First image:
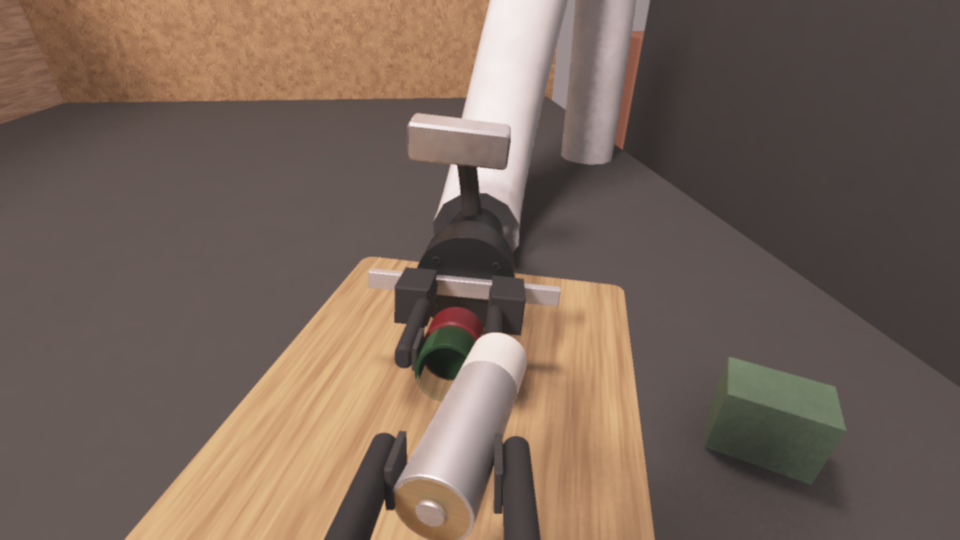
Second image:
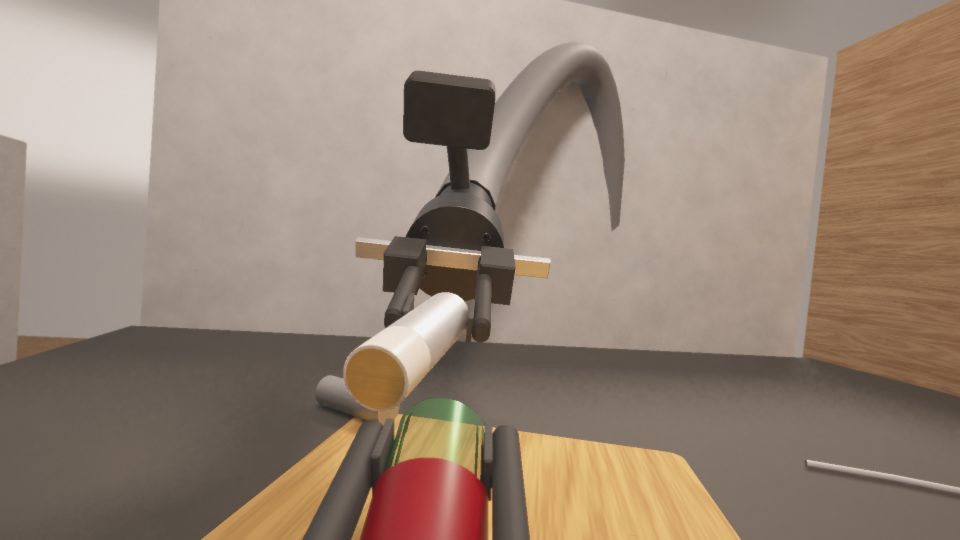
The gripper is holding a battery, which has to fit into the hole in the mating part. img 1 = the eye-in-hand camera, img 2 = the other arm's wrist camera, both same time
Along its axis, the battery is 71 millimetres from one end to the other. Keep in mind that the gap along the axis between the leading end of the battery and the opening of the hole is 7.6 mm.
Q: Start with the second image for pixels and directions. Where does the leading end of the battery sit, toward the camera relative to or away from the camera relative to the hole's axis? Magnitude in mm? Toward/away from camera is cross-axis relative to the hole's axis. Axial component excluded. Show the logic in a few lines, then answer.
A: The second image: leading end at [374, 379], hole at [441, 432]
The first image: leading end at [499, 357], hole at [445, 373]
Let g be the gap along the axis, d the offset away from the second image's camera, and s the offset to the right in the second image
s ≈ -22.7 mm
In the second image it looks 12.1 mm out along the axis: 0.67 g - 0.74 d - 0.09 s = 12.1
In the first image it looks -10.9 mm out along the axis: 0.42 g + 0.83 d + 0.37 s = -10.9
Solving: g = 7.5 mm, d = -6.8 mm
Answer: 6.8 mm toward
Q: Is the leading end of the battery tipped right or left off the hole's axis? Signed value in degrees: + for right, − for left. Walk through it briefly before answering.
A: Leading end at [374, 379]
50 mm back along its center line: [431, 328]
If it were straight, that would be at [405, 304]
The difference has a component of 32.2 px right
At about 2.52 px/mm, that's 32.2 / 2.52 = 12.8 mm
Its tail end leans asin(12.8 / 50) = 15° that way, so its leading end points left
Answer: -15
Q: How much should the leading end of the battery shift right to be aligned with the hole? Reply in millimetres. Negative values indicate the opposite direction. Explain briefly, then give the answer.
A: Leading end at [374, 379], hole at [441, 432]
Gap along the axis ≈ 7.6 mm
Pushed straight in, it lands at [368, 395]
Its miss has a component of 80.3 px left
Scale that way ≈ 3.53 px/mm
Offset = 80.3 / 3.53 = 22.7 mm
Answer: 22.7
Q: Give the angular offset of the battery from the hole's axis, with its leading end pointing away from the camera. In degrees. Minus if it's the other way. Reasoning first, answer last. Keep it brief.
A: Leading end at [374, 379]
50 mm back along its center line: [431, 328]
If it were straight, that would be at [405, 304]
The difference has a component of 14.6 px away from the camera
At about 2.21 px/mm, that's 14.6 / 2.21 = 6.6 mm
Its tail end leans asin(6.6 / 50) = 8° that way, so its leading end points toward the camera
Answer: -8
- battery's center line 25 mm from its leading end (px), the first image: [481, 397]
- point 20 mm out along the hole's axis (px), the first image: [438, 396]
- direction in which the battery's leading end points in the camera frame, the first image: [0.27, -0.36, 0.90]
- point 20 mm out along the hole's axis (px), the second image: [447, 389]
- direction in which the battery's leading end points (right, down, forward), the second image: [-0.23, 0.18, -0.96]
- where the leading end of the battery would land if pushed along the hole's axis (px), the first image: [499, 350]
